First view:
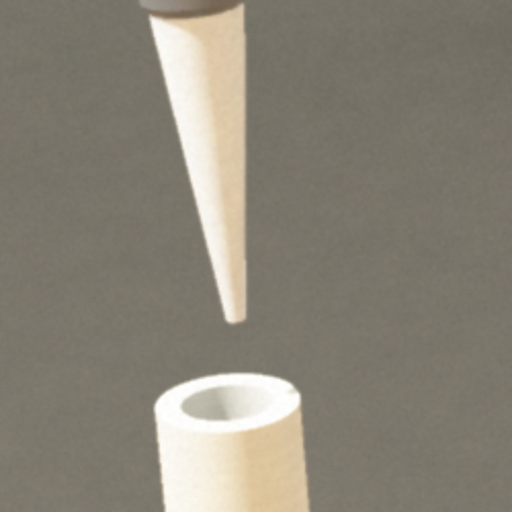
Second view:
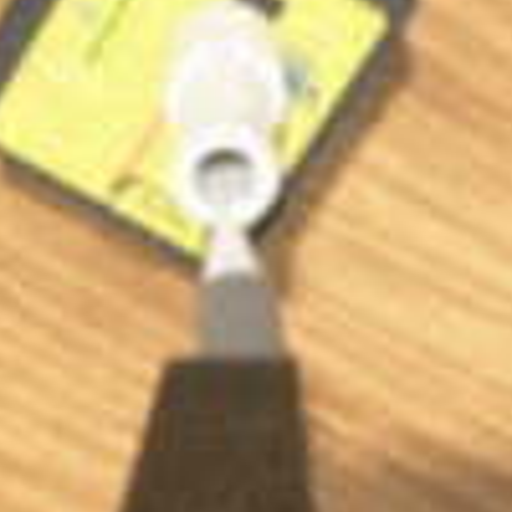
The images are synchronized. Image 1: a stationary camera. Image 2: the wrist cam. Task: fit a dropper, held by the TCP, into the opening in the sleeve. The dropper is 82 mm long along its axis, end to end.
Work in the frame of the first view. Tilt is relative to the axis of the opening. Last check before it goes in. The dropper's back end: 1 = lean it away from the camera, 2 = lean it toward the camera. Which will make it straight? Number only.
2
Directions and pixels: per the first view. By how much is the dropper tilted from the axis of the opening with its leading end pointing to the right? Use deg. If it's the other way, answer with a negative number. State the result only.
+2.0
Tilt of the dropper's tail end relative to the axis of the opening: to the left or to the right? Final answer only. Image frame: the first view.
Left
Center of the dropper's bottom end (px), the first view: x=236, y=319
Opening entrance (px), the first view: x=227, y=402
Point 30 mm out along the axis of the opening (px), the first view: x=200, y=106
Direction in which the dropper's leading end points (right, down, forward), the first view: [0.13, 0.94, 0.31]
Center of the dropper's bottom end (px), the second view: x=224, y=211
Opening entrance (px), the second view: x=224, y=176
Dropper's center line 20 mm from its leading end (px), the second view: x=231, y=270
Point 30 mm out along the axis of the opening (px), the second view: x=224, y=268
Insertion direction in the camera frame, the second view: [-0.04, -0.38, 0.92]
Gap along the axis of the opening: 8.5 mm
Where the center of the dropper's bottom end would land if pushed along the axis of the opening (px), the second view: x=224, y=187
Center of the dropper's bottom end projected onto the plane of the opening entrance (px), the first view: x=243, y=400
